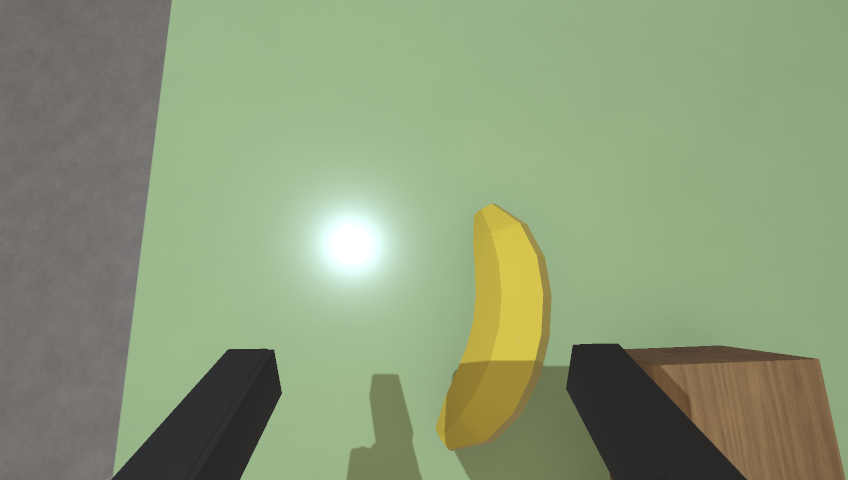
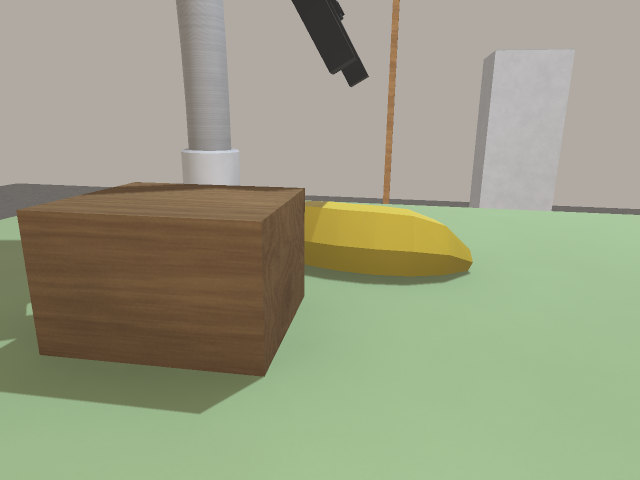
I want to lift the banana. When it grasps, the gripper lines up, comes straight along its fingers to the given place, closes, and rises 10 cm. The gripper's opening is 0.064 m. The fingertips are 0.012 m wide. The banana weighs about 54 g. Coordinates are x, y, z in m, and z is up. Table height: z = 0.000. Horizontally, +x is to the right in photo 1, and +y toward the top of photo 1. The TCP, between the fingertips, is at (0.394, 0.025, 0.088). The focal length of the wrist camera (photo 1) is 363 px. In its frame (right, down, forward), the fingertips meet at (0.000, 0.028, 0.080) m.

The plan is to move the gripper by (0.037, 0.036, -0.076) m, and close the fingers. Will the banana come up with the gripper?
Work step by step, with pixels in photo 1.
Open fingertips: (435, 255) and (578, 253)
Their height above the table: 0.012 m
Way in: clear.
The fingers overlap it by 0.022 m from their tips.
Width at the pads: 0.030 m
Once gripped, the pads press on it head-on.
Weight: about 54 g
Center of mass: (501, 325)
The pads can hold that.
Answer: Yes.

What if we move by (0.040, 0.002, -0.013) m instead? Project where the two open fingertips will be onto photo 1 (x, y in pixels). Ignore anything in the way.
(455, 351) and (702, 347)
